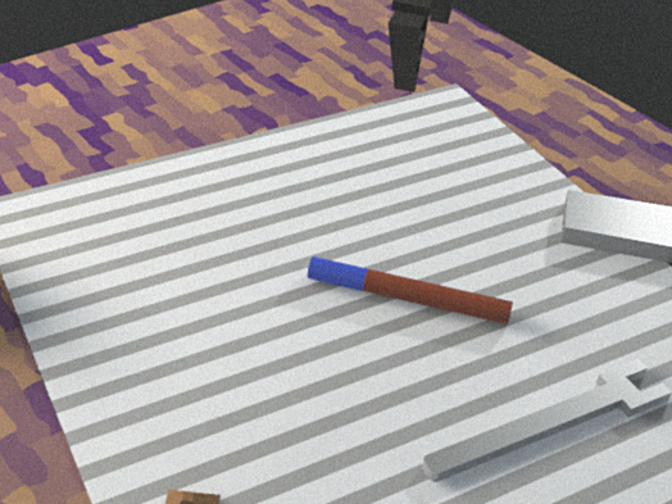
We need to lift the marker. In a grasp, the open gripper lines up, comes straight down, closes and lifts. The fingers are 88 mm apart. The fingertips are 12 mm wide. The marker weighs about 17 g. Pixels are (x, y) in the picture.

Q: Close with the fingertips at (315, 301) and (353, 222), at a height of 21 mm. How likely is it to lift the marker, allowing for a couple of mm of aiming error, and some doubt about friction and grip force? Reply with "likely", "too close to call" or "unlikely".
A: unlikely
